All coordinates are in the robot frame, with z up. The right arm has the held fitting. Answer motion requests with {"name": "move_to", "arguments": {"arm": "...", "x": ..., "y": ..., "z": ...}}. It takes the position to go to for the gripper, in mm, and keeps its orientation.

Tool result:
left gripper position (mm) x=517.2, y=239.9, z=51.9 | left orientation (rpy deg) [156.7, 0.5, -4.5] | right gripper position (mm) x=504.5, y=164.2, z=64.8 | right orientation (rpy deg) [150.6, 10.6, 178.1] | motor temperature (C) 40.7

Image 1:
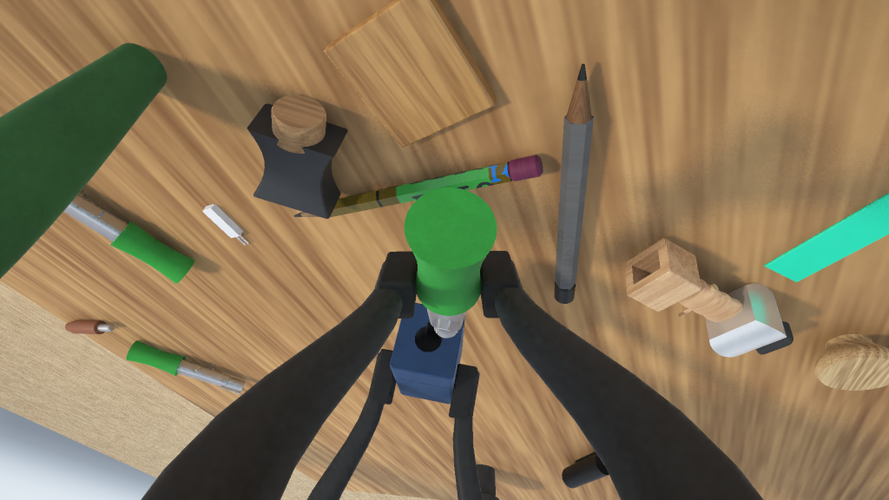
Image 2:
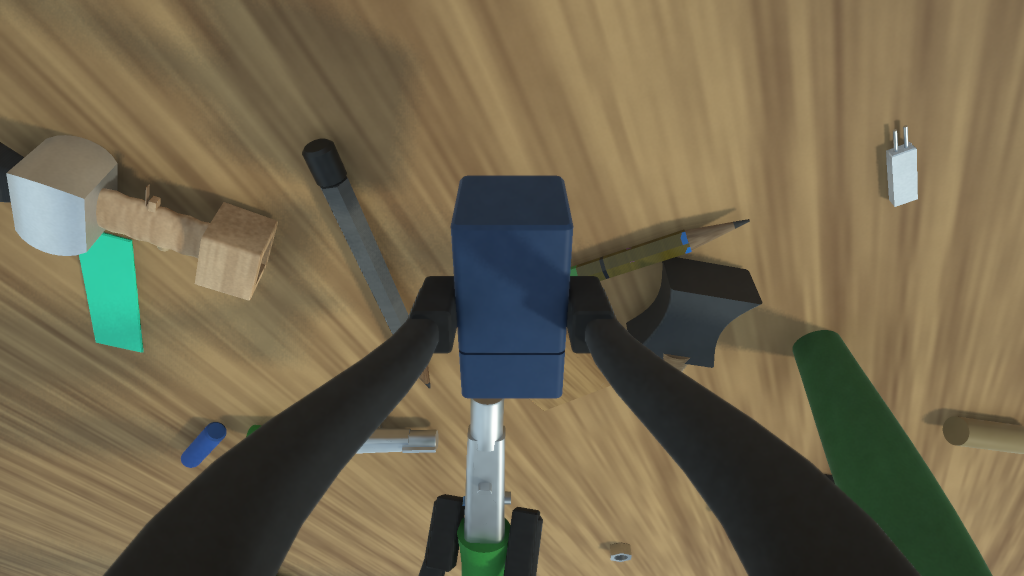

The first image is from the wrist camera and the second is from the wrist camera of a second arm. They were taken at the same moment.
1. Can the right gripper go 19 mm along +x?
{"name": "move_to", "arguments": {"arm": "right", "x": 523.5, "y": 164.2, "z": 64.8}}
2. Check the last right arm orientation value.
[150.6, 10.6, 178.1]
